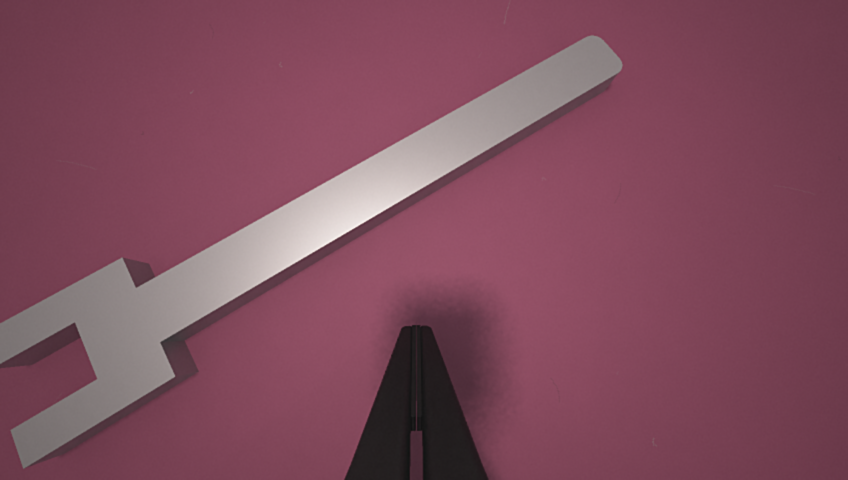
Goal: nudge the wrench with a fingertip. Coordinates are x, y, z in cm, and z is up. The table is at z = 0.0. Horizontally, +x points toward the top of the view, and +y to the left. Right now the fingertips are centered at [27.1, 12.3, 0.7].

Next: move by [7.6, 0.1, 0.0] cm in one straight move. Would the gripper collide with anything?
Yes.

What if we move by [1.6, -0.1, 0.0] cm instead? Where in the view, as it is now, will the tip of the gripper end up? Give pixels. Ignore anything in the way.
[419, 288]

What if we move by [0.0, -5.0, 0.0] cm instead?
[550, 331]
